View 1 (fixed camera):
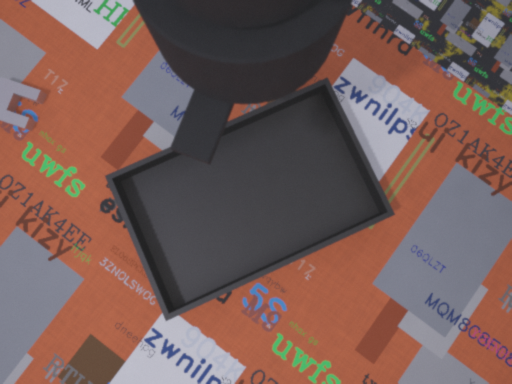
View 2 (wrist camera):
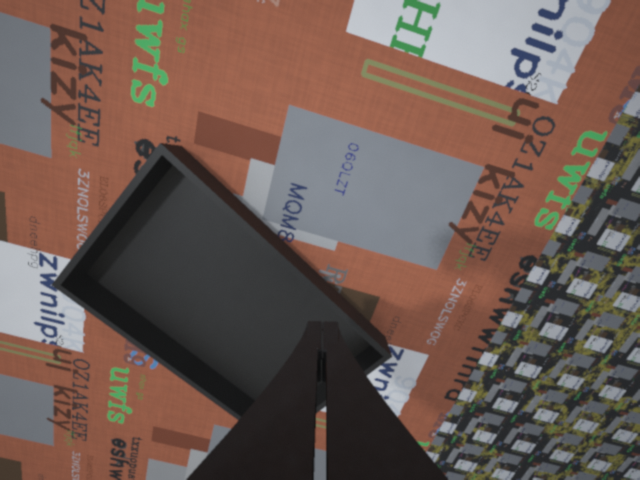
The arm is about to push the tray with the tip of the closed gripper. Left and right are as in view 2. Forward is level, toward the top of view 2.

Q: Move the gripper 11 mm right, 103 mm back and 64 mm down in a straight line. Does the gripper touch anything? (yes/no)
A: yes
